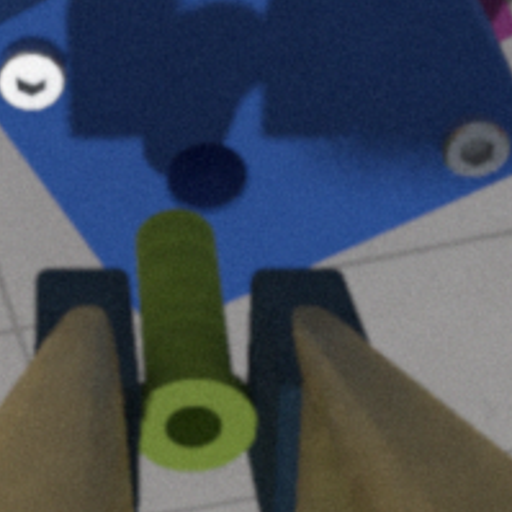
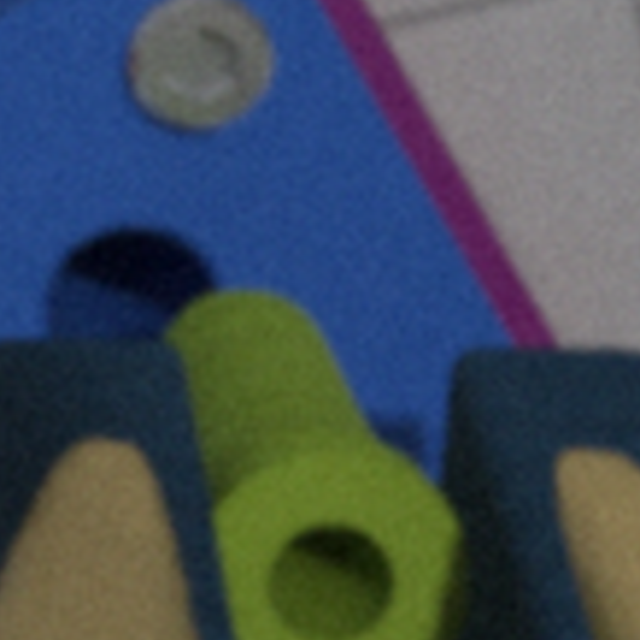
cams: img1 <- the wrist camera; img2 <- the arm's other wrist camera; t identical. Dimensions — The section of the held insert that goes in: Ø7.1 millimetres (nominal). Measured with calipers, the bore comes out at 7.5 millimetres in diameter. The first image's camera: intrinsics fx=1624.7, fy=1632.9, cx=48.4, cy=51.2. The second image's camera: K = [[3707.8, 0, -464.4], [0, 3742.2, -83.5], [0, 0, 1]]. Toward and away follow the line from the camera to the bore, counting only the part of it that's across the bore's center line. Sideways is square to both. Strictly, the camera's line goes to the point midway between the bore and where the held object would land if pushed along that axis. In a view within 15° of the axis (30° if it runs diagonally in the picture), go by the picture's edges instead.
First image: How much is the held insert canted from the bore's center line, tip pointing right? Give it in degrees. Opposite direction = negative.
0
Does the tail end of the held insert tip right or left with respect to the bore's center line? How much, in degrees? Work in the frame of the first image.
0 degrees
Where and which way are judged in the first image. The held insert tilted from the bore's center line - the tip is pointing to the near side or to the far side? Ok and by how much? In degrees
0 degrees
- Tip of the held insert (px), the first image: [175, 241]
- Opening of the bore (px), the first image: [207, 178]
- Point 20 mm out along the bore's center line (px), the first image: [227, 323]
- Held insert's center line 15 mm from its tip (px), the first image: [186, 357]
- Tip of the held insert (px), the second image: [243, 373]
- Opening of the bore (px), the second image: [133, 314]
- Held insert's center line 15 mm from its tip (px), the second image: [298, 505]
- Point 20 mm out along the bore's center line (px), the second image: [186, 477]
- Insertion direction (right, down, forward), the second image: [0.06, -0.20, 0.98]
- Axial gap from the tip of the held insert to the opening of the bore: 8.7 mm
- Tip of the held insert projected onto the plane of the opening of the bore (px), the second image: [217, 307]
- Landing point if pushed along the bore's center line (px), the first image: [168, 182]
